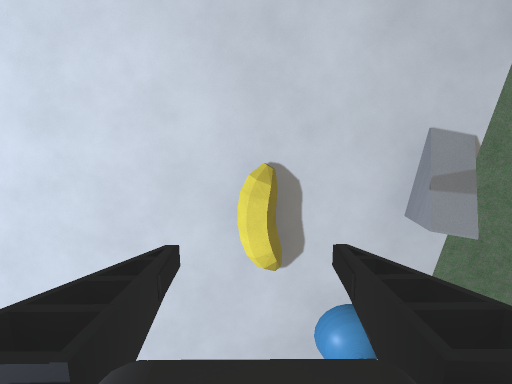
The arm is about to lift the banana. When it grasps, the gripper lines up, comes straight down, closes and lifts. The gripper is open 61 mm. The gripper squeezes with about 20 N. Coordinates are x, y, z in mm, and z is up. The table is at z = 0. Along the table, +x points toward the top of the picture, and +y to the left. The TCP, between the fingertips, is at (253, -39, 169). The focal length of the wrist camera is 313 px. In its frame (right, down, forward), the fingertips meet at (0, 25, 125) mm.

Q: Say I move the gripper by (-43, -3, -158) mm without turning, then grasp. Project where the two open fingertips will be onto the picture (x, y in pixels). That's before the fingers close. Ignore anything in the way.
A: (225, 230) and (291, 229)

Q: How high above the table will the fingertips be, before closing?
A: 11 mm

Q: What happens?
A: It's held firmly, and lifts cleanly.

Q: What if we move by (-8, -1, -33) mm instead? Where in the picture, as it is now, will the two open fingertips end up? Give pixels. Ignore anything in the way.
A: (198, 243) and (318, 243)

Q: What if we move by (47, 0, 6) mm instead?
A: (169, 136) and (343, 135)

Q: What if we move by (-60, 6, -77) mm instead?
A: (202, 291) and (291, 291)

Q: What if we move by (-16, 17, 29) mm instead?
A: (109, 338) and (299, 337)
